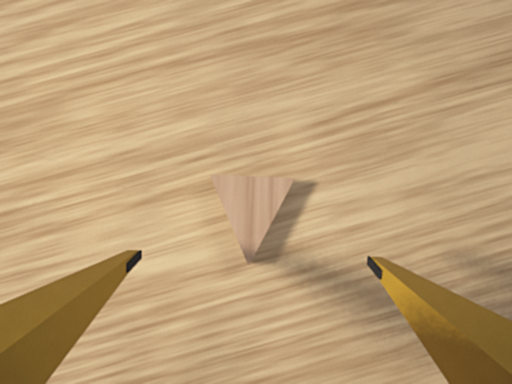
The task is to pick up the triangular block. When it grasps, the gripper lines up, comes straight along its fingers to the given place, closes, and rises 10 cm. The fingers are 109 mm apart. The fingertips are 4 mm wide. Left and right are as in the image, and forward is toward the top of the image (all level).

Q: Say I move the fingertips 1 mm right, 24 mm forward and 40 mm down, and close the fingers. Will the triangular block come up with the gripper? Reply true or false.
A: false
